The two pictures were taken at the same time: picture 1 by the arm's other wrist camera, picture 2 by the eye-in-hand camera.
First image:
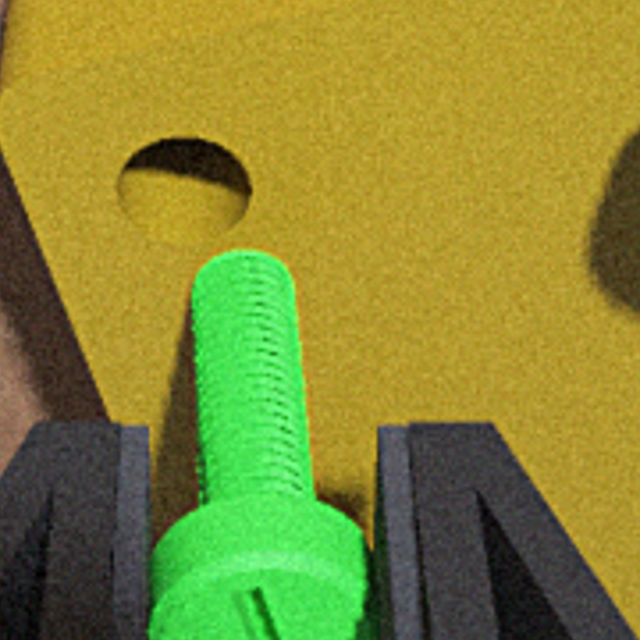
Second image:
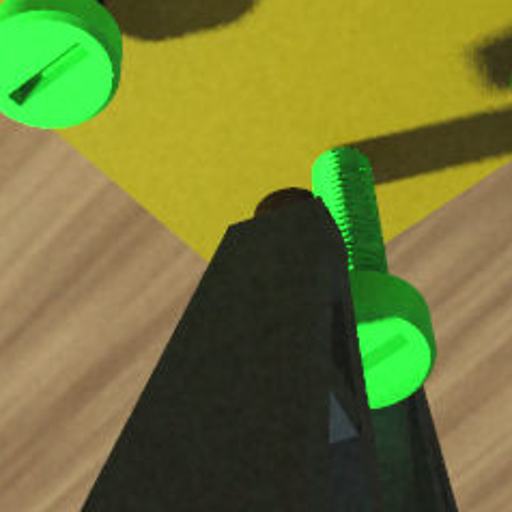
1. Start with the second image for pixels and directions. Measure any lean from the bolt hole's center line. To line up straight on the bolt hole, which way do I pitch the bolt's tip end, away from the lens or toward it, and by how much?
Toward the lens, 2.1°

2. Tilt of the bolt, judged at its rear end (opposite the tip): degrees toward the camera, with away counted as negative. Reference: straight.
2.1°

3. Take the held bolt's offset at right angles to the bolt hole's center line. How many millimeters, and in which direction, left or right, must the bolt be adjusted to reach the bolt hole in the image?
5 mm, left

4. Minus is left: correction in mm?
-5 mm

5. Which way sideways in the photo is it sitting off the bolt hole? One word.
right

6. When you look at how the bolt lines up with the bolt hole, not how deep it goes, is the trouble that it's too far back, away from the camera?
No

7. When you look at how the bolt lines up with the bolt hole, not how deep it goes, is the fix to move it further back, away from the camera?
Yes
